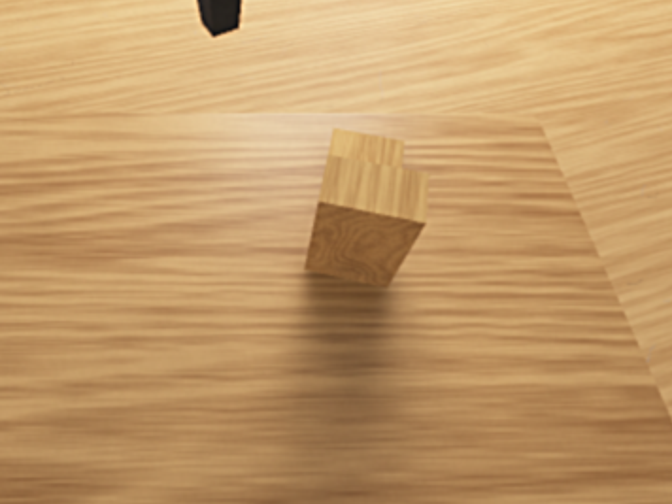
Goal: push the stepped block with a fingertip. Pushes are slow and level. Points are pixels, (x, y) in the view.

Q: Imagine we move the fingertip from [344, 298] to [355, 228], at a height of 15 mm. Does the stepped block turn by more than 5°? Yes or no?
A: No
